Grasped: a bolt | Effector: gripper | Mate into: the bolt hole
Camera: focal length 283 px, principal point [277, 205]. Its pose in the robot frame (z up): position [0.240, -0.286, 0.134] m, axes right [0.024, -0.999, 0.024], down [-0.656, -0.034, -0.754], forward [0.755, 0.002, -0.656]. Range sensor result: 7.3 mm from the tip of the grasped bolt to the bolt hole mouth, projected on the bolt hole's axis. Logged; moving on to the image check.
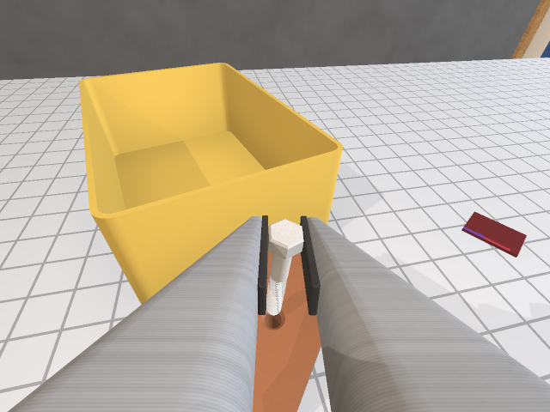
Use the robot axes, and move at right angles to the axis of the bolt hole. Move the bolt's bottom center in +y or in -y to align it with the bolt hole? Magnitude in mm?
0 mm
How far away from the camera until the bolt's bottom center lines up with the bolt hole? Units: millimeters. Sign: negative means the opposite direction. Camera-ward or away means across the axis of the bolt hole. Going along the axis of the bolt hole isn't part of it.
0
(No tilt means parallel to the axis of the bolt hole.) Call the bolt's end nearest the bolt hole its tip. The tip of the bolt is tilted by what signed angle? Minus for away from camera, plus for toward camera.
-3°
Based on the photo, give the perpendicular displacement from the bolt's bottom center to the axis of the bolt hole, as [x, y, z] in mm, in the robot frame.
[-0.1, 0.0, 0.0]
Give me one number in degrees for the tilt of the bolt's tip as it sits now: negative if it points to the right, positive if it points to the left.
+4°
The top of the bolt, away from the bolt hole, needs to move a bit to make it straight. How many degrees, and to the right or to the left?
4° to the left
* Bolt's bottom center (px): [273, 308]
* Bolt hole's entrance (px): [272, 317]
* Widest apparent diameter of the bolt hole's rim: 18 px
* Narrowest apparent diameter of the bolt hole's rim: 17 px
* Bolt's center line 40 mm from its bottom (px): [284, 240]
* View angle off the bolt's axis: 27°
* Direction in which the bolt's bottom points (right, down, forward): [-0.09, 0.72, 0.69]
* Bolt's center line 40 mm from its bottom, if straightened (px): [275, 234]
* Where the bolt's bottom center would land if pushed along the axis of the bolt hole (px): [272, 317]
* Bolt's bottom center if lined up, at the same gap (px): [273, 308]
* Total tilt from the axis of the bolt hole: 5°
